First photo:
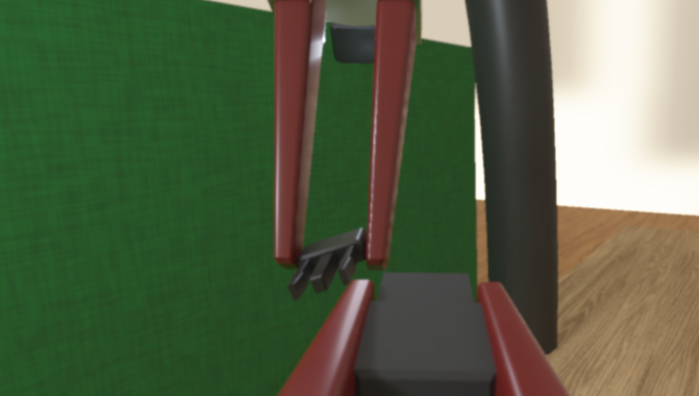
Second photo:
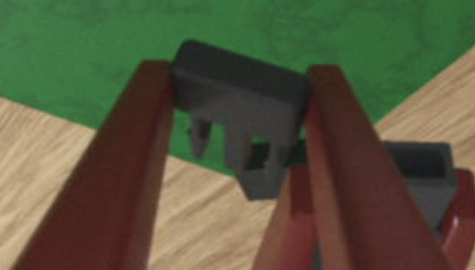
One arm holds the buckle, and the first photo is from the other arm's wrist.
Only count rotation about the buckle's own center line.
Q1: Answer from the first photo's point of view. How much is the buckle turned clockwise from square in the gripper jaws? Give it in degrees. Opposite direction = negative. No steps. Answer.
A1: -18.7
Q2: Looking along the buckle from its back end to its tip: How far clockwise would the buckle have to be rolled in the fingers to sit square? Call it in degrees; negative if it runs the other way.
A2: -18.7
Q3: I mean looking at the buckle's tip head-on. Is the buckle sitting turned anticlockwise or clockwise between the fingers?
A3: Anticlockwise
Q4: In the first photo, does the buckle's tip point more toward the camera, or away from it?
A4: Toward
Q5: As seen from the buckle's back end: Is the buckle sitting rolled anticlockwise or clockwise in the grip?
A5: Clockwise
